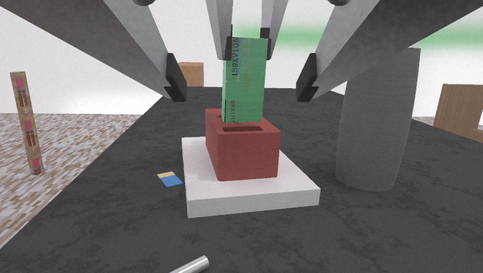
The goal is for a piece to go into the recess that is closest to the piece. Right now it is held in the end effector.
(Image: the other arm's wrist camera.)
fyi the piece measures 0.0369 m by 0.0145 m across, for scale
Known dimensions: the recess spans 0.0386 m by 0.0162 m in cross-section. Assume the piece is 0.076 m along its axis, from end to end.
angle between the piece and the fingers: 0°
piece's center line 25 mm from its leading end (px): (242, 94)
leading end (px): (241, 120)
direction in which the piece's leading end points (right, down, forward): [-0.05, 0.94, 0.33]
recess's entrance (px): (242, 128)
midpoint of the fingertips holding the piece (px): (245, 59)
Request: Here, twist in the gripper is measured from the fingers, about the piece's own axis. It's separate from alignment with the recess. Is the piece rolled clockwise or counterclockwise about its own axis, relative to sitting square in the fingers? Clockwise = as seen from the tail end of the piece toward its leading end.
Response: clockwise
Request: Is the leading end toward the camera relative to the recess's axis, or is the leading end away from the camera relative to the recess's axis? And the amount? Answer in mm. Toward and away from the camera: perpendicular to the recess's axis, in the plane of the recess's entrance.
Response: Can't tell exactly from this view: probably between 6.0 mm toward and 10.0 mm away. A closer look or another angle would help.
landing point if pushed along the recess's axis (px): (241, 127)
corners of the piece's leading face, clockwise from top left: (221, 118), (257, 117), (261, 121), (224, 122)
